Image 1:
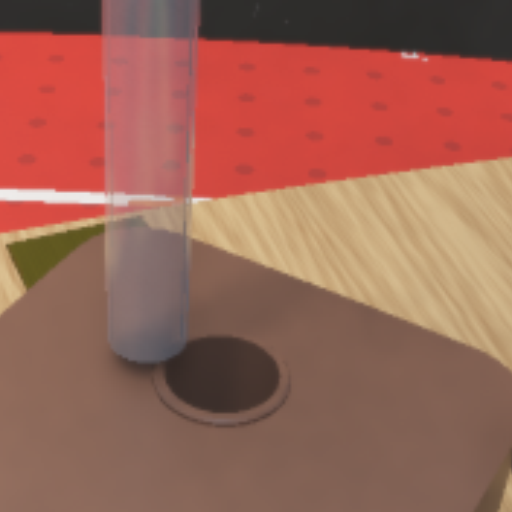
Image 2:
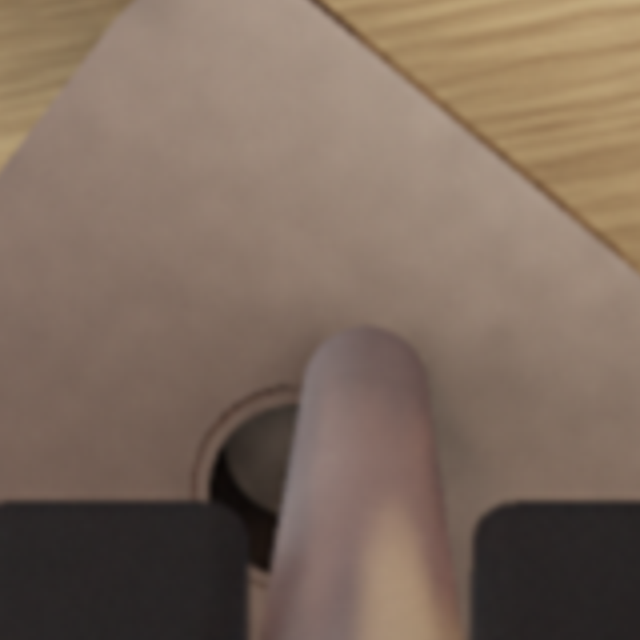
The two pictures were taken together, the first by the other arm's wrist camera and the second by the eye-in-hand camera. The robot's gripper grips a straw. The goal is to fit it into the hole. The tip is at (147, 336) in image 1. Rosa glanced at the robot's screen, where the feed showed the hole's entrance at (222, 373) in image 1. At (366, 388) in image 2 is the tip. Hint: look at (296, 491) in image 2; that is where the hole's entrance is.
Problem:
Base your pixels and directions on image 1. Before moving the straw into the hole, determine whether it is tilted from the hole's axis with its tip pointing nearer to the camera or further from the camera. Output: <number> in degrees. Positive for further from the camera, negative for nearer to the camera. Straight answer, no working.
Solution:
0
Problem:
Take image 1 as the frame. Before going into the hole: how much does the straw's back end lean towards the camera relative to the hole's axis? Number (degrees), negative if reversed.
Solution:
0
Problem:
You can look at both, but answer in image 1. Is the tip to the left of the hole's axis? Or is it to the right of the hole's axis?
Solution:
Left
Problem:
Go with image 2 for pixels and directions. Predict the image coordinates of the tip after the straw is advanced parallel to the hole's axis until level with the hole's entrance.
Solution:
(366, 385)
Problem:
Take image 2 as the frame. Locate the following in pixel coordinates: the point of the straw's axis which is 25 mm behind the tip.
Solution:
(365, 432)
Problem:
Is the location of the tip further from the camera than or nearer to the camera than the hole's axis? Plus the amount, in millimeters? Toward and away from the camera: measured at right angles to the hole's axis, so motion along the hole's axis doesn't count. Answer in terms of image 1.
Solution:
Further, 4.7 mm
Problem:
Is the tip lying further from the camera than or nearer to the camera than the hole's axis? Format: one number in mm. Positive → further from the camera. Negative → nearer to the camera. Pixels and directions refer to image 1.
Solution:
4.7
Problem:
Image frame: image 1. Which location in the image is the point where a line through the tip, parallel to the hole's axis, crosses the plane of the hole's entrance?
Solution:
(147, 348)
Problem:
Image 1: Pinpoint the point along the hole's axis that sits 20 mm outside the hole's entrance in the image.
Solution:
(229, 254)
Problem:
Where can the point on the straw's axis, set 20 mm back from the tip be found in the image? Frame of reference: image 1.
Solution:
(148, 216)
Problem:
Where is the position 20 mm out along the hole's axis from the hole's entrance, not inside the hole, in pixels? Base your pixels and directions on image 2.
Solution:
(290, 534)
